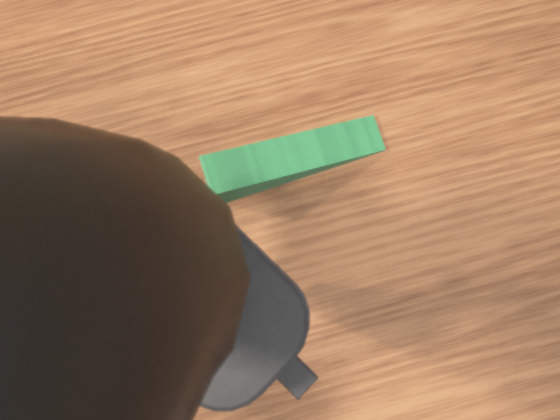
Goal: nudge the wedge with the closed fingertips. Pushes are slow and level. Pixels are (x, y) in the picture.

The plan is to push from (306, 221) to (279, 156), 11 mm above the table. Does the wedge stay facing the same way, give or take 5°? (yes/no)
no
